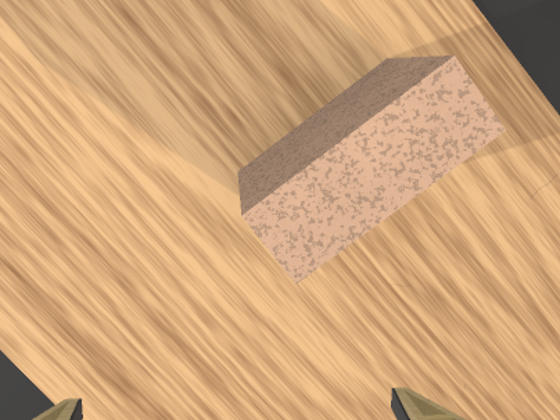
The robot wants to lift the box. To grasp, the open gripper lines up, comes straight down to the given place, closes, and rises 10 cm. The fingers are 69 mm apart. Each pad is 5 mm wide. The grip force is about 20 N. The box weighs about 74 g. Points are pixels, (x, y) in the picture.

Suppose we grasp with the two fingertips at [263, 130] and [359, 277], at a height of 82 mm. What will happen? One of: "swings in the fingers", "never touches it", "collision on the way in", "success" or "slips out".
success
